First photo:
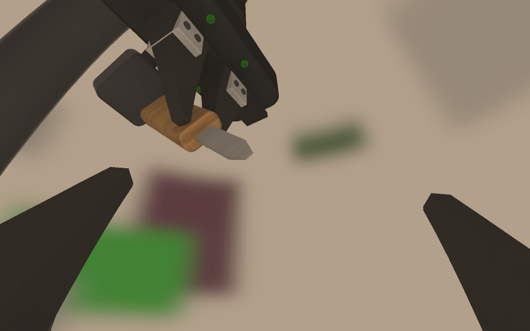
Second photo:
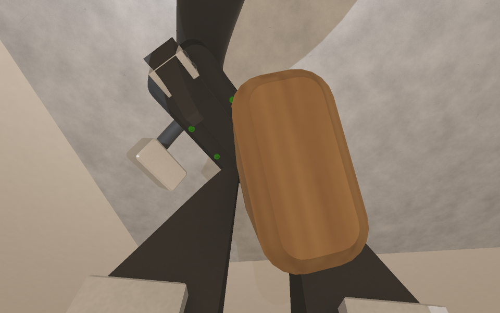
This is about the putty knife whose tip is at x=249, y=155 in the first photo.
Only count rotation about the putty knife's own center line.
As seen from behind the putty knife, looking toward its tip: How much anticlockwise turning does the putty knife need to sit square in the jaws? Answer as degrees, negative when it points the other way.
-17
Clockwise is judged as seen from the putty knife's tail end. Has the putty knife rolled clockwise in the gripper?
No
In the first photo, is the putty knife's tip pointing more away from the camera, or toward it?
Toward
